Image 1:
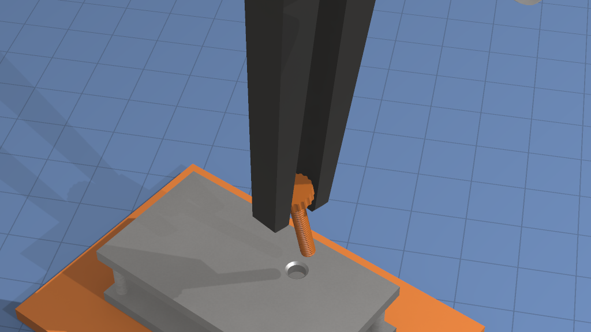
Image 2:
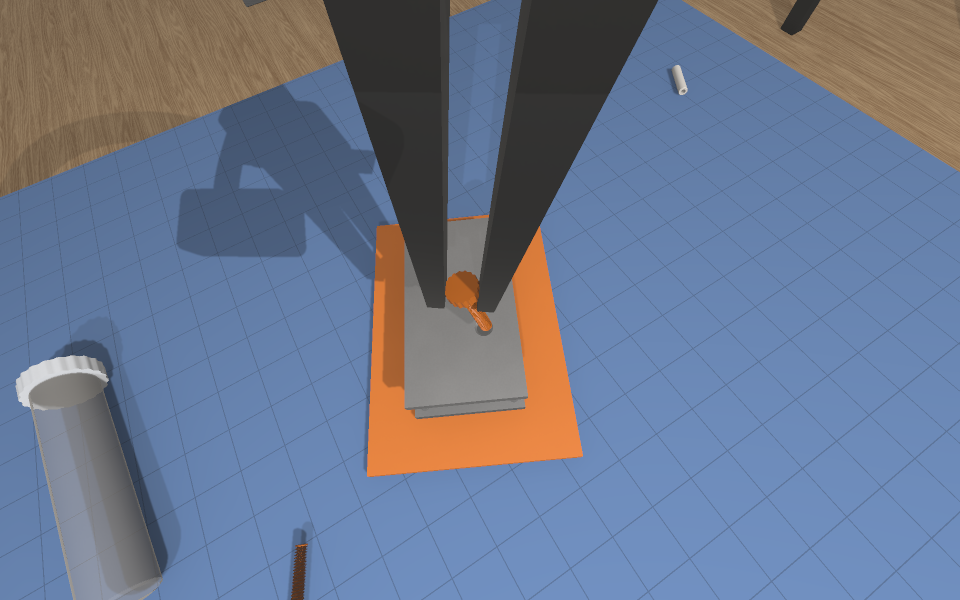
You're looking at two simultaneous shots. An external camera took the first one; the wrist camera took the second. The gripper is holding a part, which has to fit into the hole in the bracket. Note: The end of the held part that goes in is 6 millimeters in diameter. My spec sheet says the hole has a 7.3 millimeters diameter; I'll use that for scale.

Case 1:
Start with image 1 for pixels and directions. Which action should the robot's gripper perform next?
Tilt the part's tail end 8° right and 9° away from the camera, pivoting on its tip. Move the part 4.4 mm left and 1.8 mm away from the camera. Then guide it straight in.
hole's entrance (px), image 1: (296, 270)
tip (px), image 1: (308, 251)
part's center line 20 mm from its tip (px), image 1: (300, 221)
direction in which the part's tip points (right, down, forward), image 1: [0.14, 0.61, 0.78]
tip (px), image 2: (486, 325)
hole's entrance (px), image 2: (483, 327)
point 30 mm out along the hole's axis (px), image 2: (480, 301)
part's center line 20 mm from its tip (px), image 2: (475, 308)
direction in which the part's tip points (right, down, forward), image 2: [0.26, 0.43, 0.87]
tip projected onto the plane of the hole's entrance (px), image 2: (487, 335)
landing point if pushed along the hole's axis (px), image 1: (308, 273)
